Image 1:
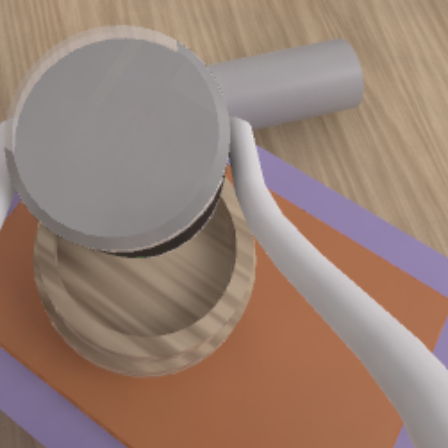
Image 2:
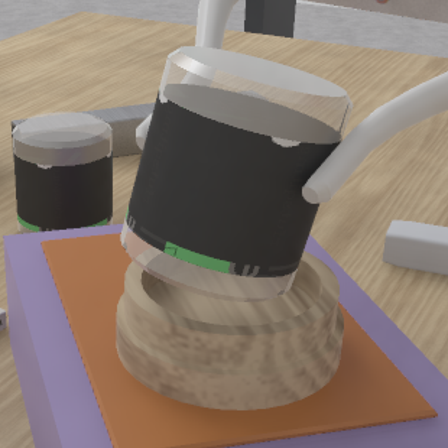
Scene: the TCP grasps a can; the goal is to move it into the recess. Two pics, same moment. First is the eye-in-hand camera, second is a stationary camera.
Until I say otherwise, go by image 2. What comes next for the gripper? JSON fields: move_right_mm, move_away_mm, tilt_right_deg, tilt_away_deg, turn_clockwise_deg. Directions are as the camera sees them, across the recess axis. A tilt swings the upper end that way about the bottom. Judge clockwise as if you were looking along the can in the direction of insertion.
{"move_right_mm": 6.5, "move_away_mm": 12.0, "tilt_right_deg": -13, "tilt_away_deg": -7, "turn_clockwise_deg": 0}
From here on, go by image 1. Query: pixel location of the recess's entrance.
[145, 239]
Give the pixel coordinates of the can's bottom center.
[138, 170]
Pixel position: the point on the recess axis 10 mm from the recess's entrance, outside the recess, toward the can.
[146, 225]
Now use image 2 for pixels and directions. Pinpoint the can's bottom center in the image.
[203, 265]
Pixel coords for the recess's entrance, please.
[230, 279]
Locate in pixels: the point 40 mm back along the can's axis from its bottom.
[254, 96]
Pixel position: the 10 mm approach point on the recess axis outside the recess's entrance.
[232, 242]
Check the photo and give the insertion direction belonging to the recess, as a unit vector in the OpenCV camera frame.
[0.02, 0.88, 0.47]
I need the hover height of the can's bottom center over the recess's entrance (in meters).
0.010 m
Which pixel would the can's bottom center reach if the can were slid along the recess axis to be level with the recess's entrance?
[201, 302]
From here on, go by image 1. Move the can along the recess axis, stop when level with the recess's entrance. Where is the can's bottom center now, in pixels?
[137, 185]
